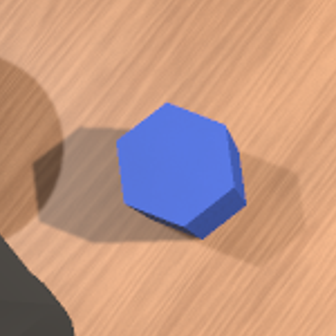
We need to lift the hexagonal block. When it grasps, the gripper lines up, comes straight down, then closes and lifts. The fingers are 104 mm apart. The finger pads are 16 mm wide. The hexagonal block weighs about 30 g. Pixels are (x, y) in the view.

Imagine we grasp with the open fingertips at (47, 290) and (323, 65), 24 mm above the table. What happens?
It's held firmly, and lifts cleanly.
